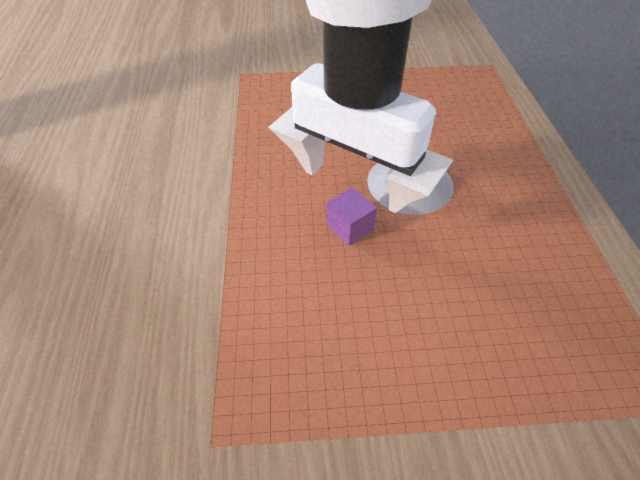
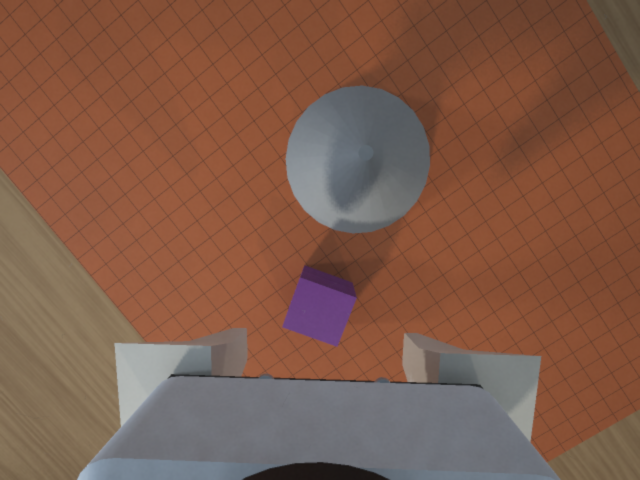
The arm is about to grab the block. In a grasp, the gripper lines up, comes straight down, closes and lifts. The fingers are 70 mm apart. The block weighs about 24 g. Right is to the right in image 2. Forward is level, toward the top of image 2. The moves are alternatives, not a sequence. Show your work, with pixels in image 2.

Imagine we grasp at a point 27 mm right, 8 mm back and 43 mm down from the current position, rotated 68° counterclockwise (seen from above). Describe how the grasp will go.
Open fingertips: (347, 375) and (396, 271)
Their height above the table: 13 mm
Way in: clear.
Between the pads: nothing. They close 9 mm to the side of it.
Answer: The fingers miss it, and close on air.

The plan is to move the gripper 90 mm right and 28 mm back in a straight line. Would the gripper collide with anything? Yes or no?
Path of the gripper's tip: (324, 346) to (521, 407)
Height above the table: 56 mm to 56 mm
Nothing is in the way.
Answer: No

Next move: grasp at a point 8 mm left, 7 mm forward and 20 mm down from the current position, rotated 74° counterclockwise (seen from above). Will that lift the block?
Open fingertips: (290, 374) and (331, 248)
Their height above the table: 37 mm
Way in: clear.
Between the pads: nothing. They close 8 mm short of it.
Answer: No
